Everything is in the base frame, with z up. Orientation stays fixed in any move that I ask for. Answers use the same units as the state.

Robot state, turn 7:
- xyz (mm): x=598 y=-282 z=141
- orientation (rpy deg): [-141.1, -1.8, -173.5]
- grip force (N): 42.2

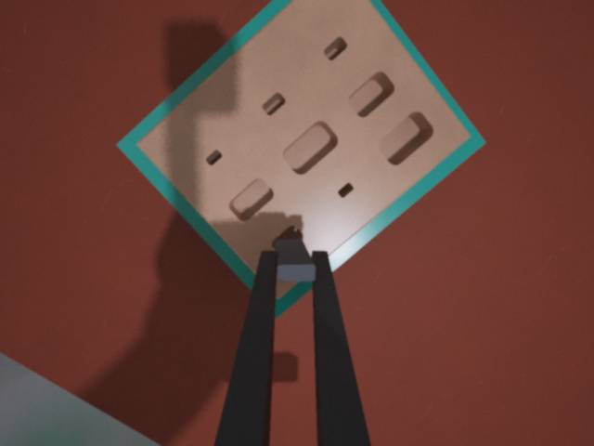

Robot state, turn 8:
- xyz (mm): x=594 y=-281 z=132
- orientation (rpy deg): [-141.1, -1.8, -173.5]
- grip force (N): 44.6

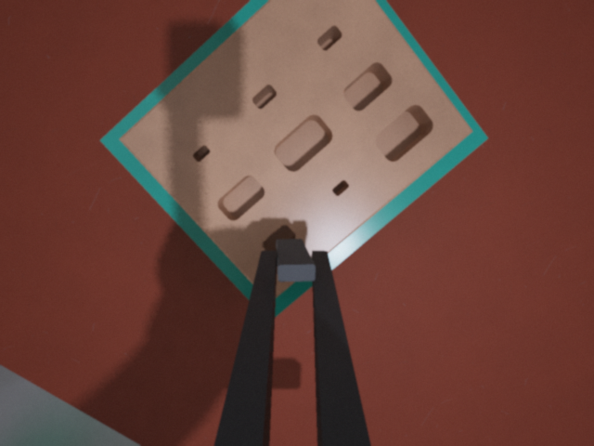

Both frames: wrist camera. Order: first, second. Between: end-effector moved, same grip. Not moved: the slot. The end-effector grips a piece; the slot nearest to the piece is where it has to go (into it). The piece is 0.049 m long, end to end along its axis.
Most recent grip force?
44.6 N
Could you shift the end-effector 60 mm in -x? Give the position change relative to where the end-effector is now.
x=-60 y=0 z=0
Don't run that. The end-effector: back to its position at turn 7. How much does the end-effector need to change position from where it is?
x=4 y=-1 z=9
